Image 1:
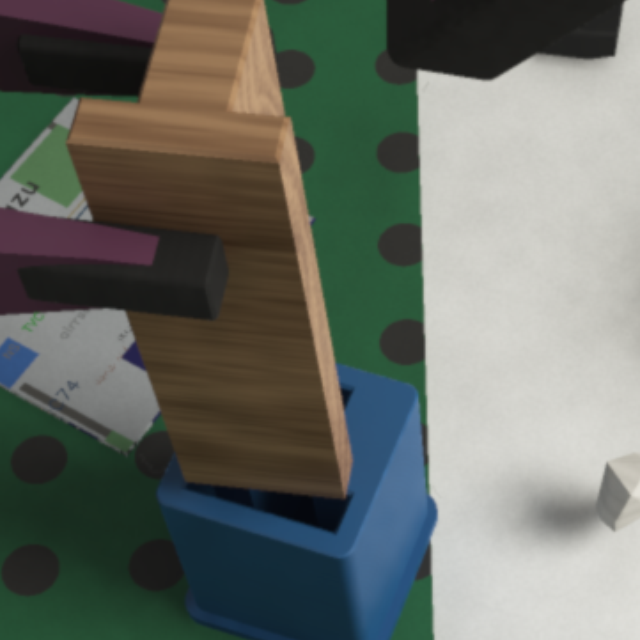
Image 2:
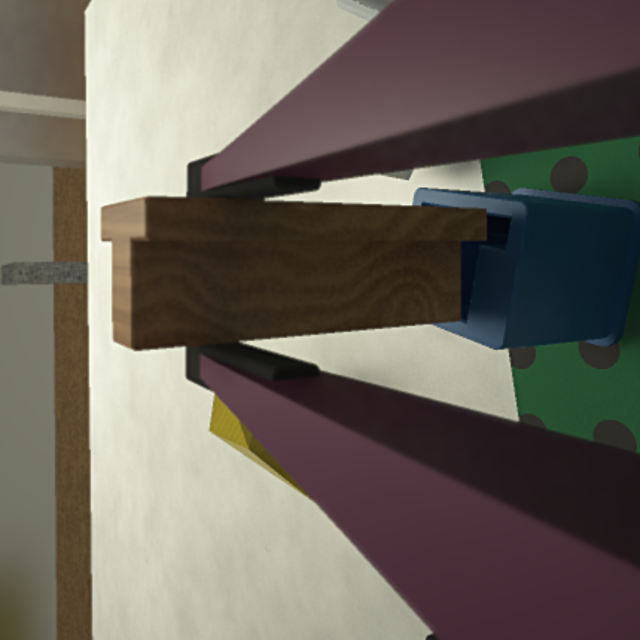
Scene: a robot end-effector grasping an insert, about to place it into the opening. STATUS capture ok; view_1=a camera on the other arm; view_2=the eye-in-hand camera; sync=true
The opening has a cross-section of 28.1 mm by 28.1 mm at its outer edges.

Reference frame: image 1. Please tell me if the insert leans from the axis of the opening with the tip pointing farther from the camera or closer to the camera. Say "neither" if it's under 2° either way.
neither
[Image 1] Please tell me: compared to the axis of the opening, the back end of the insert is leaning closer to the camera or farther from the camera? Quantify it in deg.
Farther, 1°
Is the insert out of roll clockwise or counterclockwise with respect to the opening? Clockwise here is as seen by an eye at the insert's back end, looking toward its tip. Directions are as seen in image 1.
Counterclockwise
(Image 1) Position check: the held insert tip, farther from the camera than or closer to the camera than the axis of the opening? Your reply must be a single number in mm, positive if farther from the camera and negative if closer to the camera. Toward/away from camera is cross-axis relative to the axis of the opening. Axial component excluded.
0.8
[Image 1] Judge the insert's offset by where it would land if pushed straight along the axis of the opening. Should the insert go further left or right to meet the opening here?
right
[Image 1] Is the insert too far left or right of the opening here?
left
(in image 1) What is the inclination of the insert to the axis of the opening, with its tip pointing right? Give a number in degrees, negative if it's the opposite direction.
1
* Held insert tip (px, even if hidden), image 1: [280, 423]
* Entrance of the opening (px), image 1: [288, 442]
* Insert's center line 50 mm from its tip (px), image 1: [237, 244]
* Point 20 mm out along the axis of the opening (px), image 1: [275, 381]
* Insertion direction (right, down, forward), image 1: [0.01, 0.42, 0.91]
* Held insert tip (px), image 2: [442, 265]
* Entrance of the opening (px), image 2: [454, 263]
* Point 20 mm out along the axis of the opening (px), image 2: [397, 263]
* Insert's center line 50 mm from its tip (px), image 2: [281, 269]
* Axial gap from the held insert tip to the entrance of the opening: 5.6 mm
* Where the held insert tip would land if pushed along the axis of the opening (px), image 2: [457, 265]
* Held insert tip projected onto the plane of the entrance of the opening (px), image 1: [284, 439]
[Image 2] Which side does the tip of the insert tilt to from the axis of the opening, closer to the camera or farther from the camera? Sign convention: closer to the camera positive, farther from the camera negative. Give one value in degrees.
-1
